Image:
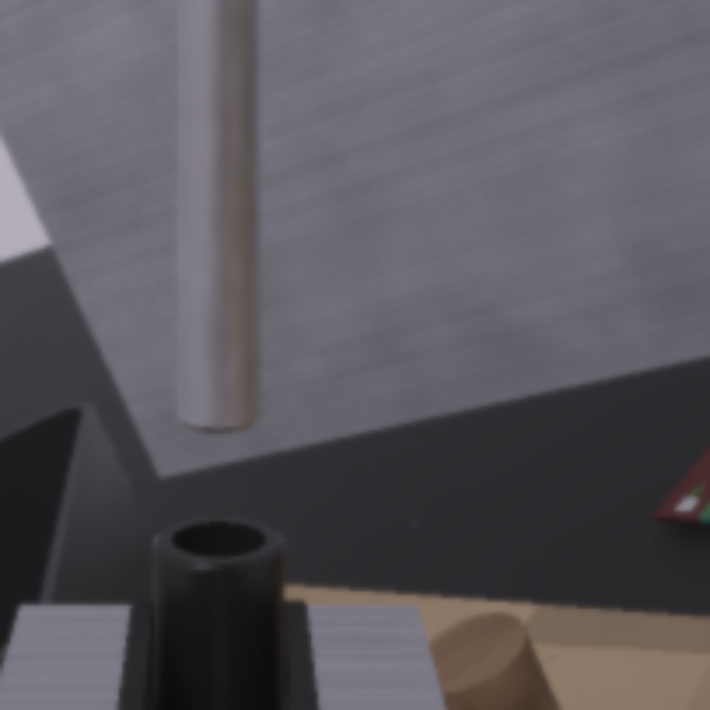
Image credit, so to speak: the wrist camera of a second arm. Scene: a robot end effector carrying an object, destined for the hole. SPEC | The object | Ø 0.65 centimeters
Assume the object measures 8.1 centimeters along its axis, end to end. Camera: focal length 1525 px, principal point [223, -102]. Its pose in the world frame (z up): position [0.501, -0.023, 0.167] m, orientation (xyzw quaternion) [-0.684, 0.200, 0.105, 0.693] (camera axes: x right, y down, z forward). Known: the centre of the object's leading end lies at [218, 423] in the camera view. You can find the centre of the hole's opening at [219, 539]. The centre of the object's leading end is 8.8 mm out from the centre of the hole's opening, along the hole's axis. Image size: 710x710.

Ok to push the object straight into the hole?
Yes. It's lined up and straight, so push it straight in.
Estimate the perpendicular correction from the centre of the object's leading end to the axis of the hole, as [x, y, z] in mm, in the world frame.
[0.0, -0.1, 0.0]
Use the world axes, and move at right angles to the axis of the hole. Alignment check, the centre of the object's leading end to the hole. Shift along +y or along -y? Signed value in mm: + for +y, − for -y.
0
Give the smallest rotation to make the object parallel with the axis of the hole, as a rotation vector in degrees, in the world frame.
[0, 0, 0]
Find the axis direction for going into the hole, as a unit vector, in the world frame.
[-0.42, 0.00, -0.91]
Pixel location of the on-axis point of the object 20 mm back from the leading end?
[218, 162]
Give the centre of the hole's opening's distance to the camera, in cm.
12.7 cm
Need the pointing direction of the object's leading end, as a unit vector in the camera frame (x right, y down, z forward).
[0.00, 1.00, -0.04]
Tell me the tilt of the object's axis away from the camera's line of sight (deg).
73
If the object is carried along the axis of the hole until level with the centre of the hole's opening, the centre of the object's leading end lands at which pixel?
[218, 538]
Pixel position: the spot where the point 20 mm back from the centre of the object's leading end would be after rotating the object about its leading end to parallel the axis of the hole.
[218, 162]
